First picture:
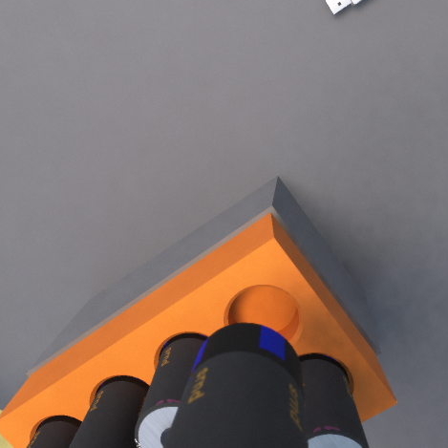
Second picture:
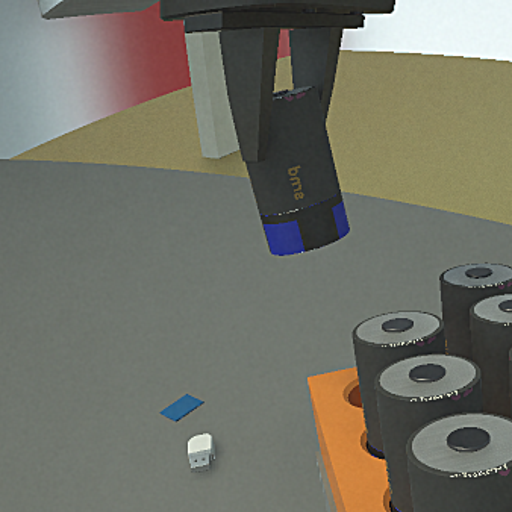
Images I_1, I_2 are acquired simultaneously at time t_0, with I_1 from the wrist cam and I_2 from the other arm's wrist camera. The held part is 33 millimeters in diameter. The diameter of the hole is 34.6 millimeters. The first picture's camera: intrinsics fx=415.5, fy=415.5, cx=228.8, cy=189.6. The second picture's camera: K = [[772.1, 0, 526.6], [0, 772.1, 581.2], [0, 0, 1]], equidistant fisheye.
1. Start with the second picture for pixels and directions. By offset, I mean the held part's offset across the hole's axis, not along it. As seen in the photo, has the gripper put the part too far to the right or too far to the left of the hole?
It has put it too far to the left.
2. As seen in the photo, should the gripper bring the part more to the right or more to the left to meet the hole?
It should bring it more to the right.
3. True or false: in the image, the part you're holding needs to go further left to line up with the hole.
False
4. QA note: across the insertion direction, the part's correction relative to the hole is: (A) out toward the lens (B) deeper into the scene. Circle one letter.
A
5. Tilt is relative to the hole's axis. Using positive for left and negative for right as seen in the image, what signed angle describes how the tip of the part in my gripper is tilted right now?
-7°
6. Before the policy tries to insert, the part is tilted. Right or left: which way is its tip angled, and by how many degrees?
Right, 7 degrees
